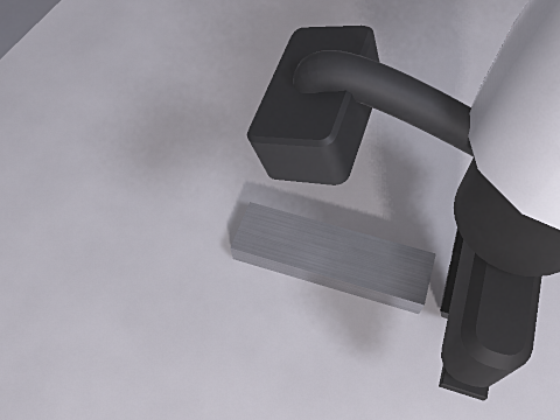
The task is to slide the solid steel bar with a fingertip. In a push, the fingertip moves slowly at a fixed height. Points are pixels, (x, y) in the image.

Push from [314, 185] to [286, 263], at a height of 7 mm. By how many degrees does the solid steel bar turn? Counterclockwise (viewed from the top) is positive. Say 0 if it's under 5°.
34
